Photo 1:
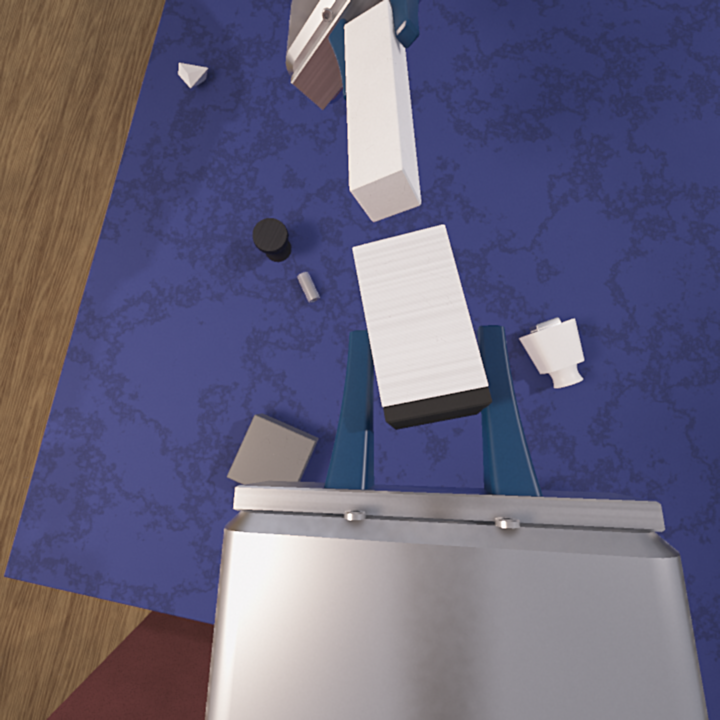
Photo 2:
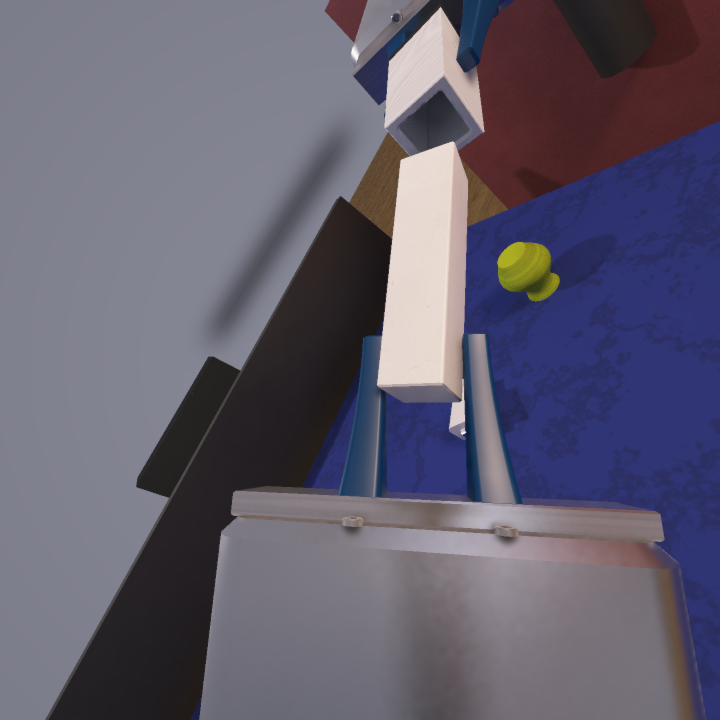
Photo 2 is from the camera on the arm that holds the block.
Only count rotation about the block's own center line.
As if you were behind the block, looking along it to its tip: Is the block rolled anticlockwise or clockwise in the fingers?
Anticlockwise
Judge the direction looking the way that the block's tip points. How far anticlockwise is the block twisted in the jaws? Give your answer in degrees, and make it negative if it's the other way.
20
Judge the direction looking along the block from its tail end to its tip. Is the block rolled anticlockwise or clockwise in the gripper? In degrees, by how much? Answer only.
20 degrees anticlockwise
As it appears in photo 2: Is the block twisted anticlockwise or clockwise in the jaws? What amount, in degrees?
20 degrees anticlockwise
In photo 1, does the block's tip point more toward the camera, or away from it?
Toward
